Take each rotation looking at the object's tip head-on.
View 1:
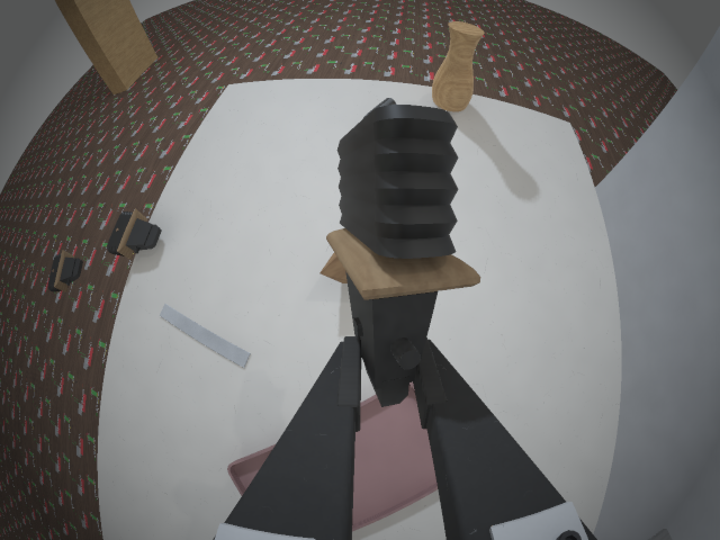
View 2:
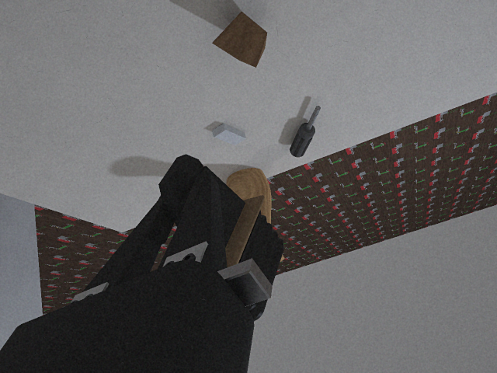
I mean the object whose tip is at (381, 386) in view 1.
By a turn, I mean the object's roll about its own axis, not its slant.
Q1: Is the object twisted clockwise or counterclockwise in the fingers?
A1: clockwise
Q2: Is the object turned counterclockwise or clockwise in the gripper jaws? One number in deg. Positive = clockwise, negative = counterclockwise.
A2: +14
